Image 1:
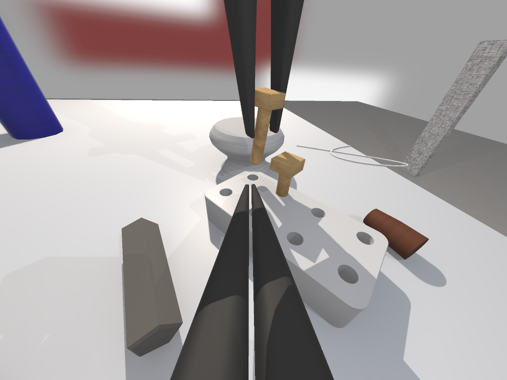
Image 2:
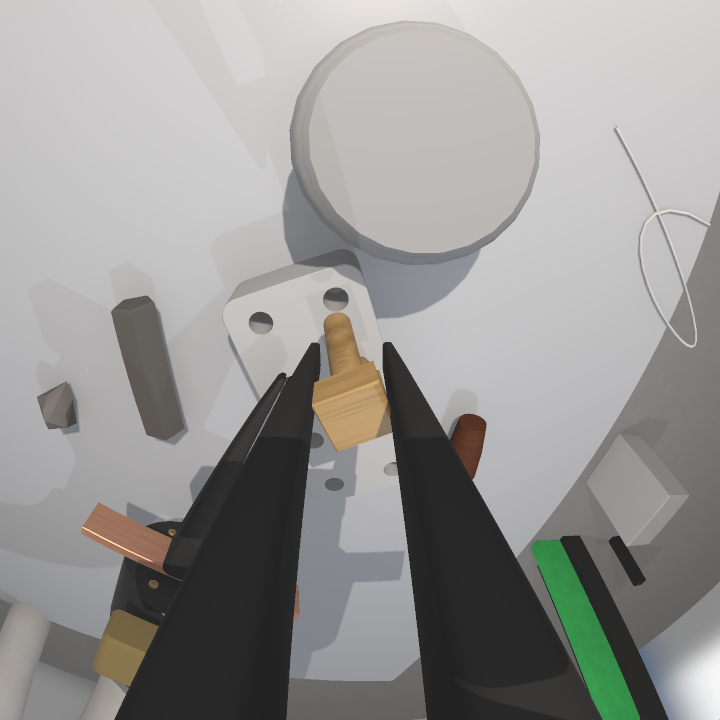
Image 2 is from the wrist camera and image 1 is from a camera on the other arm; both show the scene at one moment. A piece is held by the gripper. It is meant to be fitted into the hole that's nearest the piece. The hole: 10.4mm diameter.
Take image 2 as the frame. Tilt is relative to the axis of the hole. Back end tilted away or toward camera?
away

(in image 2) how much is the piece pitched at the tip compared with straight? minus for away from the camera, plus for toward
+4°

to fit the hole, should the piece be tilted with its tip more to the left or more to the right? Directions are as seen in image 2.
right

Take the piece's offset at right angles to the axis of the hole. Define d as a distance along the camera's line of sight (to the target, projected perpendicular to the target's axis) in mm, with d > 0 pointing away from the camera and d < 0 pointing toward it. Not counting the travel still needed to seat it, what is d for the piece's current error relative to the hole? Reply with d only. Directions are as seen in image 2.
3

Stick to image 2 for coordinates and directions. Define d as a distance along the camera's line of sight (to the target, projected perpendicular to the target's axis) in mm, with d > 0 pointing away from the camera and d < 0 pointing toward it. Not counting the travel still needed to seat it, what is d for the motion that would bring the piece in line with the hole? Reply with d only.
-3

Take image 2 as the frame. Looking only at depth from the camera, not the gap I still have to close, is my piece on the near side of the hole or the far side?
It's on the far side.
